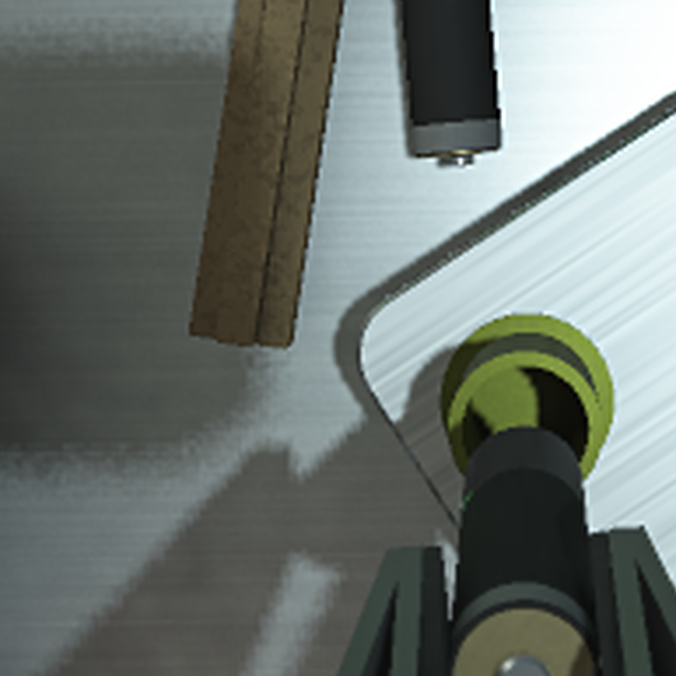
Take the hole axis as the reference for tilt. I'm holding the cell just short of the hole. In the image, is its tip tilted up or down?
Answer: Up
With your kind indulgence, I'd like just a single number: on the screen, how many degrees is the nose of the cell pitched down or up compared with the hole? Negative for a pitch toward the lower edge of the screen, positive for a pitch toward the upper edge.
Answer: +9°
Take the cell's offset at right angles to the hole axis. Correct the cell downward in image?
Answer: No
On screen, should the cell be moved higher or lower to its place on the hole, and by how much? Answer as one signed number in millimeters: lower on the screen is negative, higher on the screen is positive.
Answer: +3 mm
